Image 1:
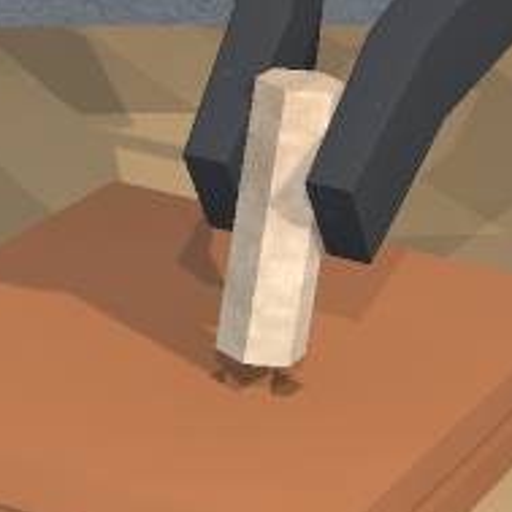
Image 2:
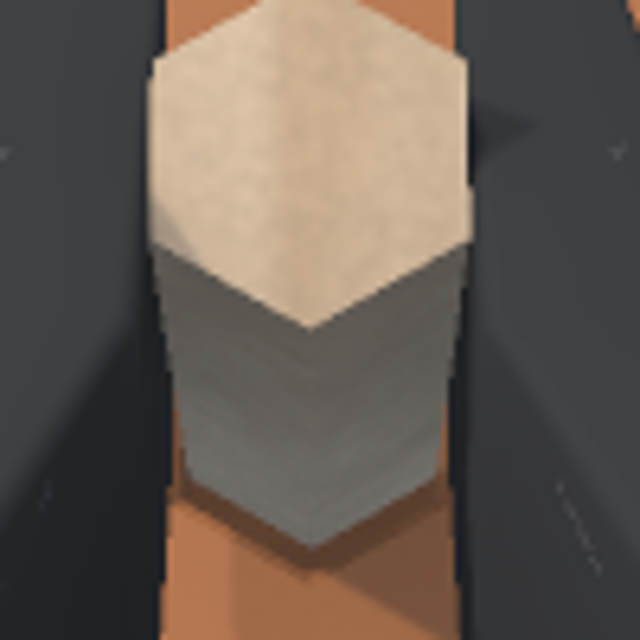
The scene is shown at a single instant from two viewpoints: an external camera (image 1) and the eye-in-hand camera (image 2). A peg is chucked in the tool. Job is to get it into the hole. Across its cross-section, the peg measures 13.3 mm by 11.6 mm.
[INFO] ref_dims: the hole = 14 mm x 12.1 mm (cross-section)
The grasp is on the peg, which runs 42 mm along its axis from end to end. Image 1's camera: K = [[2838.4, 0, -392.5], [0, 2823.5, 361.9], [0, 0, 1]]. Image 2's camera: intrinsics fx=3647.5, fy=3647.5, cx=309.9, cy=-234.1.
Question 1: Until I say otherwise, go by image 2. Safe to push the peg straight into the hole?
Yes. It's lined up and straight, so guide it straight in.

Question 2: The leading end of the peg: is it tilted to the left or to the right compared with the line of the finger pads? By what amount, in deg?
0°
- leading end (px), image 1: (260, 351)
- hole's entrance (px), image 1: (256, 377)
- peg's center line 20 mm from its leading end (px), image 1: (279, 226)
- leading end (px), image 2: (312, 406)
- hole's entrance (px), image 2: (309, 426)
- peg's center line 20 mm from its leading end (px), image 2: (311, 301)
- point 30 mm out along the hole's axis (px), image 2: (309, 266)
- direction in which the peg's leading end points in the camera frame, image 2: [0.00, 0.38, 0.92]
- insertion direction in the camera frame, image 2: [0.00, 0.38, 0.92]
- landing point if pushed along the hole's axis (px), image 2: (312, 426)
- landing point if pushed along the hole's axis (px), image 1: (256, 377)
